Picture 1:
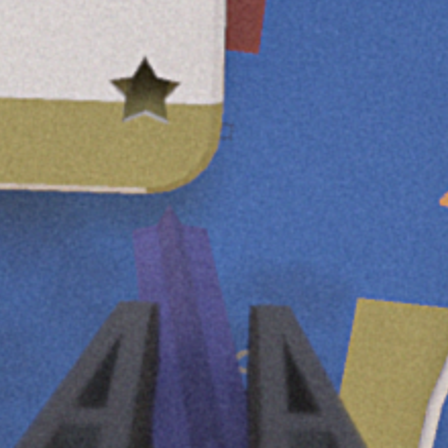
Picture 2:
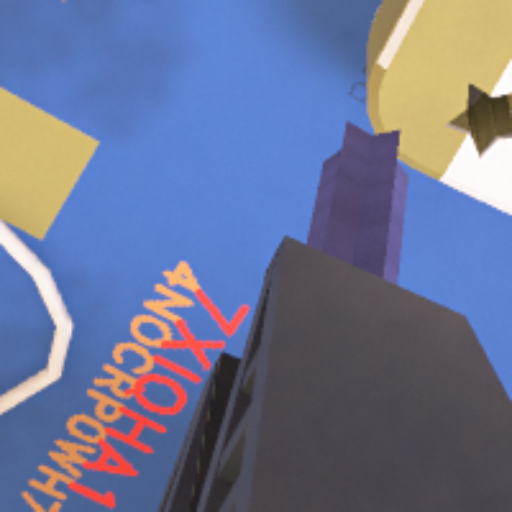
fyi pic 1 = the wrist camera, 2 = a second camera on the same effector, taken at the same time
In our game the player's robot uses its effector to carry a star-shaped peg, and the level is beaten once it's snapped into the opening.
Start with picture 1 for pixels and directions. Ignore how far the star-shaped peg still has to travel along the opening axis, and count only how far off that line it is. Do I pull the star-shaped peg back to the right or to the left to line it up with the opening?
left
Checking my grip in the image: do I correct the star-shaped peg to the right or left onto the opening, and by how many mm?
Left, 7 mm
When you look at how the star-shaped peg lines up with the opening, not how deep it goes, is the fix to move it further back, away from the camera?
No
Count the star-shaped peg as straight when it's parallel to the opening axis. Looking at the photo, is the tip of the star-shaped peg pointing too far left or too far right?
It's pointing too far left.
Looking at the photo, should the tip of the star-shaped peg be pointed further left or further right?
It should be pointed further right.
